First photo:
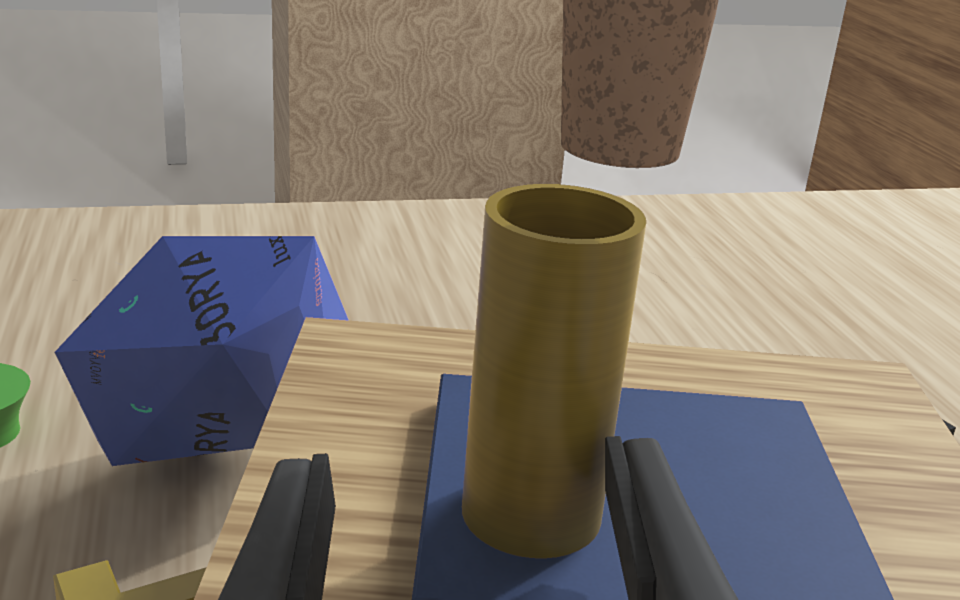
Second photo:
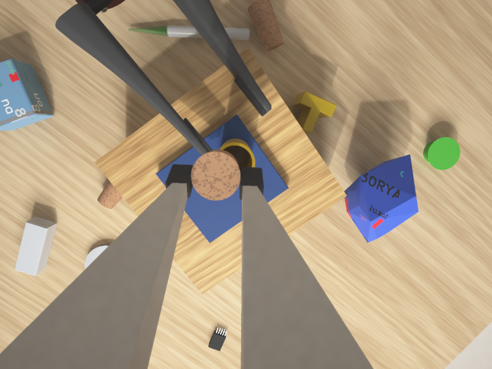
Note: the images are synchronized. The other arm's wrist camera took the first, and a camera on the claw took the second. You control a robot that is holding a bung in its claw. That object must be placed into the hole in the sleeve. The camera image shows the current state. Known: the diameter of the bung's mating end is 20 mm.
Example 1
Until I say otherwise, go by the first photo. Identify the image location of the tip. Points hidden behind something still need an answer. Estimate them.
(619, 148)
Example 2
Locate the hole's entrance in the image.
(565, 211)
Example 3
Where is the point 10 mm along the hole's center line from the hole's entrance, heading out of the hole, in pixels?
(572, 147)
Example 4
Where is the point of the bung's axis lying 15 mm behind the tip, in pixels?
(634, 40)
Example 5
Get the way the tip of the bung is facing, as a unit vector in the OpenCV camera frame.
[-0.07, 0.90, 0.44]
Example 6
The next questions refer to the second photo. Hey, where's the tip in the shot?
(220, 165)
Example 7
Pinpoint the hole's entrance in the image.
(234, 162)
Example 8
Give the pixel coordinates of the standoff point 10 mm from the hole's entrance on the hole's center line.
(234, 165)
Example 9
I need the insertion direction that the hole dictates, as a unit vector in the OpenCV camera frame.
[-0.03, -0.18, 0.98]
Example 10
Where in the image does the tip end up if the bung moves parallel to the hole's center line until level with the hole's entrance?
(221, 162)
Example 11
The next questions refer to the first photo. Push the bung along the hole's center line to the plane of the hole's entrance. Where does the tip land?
(609, 226)
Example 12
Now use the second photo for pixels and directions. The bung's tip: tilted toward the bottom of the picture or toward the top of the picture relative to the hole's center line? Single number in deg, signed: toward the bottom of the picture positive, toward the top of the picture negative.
0
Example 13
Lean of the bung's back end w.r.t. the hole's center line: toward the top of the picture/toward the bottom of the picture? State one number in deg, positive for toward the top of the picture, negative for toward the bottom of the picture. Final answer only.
0
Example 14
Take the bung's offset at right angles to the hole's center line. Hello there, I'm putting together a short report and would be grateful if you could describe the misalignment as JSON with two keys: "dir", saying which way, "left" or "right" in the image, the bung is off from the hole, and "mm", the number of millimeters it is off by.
{"dir": "left", "mm": 7.7}
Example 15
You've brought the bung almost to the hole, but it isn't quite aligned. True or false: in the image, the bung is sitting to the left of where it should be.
True
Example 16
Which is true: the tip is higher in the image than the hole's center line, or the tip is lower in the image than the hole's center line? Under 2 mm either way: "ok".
ok
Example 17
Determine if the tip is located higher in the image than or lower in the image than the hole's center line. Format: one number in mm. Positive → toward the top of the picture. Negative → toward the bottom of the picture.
0.1
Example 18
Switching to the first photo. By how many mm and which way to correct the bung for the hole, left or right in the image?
6.6 mm left
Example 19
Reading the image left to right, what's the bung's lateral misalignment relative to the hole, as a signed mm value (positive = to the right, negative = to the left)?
+6.6 mm
